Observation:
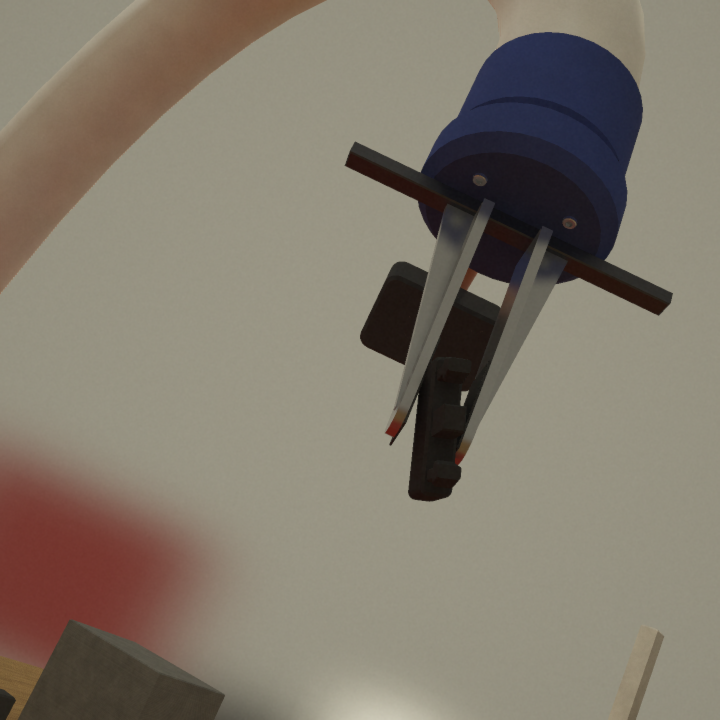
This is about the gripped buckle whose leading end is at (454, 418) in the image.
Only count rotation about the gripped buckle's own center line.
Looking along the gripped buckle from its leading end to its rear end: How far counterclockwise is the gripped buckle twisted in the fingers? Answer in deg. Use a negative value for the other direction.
18

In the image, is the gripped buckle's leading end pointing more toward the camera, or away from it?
Toward

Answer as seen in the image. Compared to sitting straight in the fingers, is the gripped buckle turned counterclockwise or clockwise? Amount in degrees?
Counterclockwise, 18°

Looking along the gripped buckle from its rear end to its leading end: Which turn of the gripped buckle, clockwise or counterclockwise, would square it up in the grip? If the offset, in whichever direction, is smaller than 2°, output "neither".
Counterclockwise

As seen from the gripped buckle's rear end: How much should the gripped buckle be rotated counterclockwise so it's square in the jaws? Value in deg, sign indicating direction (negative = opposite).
18
